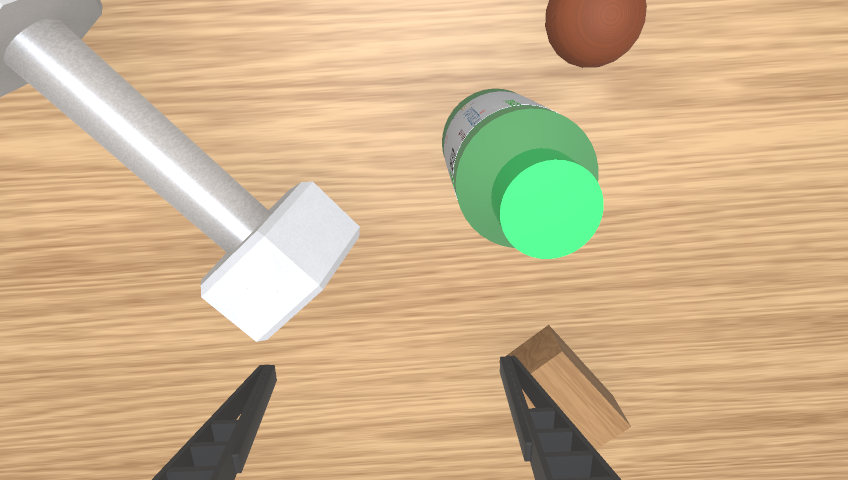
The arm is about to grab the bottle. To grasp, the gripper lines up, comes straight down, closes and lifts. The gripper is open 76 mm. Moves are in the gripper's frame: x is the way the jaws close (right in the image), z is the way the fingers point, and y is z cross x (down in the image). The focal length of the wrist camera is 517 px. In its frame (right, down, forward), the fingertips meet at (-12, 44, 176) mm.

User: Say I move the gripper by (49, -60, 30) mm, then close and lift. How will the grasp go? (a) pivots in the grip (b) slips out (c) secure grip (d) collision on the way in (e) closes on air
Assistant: c

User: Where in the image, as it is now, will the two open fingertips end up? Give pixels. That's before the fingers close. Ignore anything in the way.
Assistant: (413, 174) and (626, 168)

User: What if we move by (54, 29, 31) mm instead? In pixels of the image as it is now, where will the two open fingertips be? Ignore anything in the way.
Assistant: (433, 380) and (613, 373)

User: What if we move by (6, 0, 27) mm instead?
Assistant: (307, 330) and (502, 323)

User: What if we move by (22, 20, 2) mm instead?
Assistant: (346, 413) and (558, 405)

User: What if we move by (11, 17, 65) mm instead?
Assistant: (336, 318) and (498, 312)

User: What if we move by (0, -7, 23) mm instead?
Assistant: (288, 320) and (490, 313)

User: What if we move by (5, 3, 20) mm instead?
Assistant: (304, 346) and (504, 339)

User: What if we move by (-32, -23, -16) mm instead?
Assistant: (144, 343) and (404, 334)
